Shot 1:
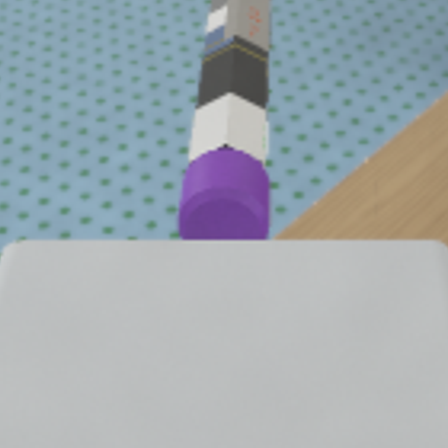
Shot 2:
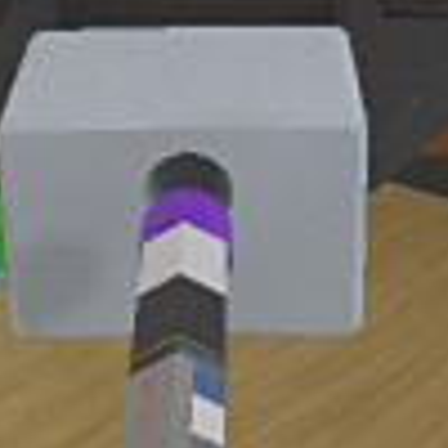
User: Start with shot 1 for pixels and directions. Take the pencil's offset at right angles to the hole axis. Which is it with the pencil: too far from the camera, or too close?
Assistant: Too close to the camera, 1.3 mm.
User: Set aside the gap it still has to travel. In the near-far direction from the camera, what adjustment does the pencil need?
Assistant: Move it farther from the camera.
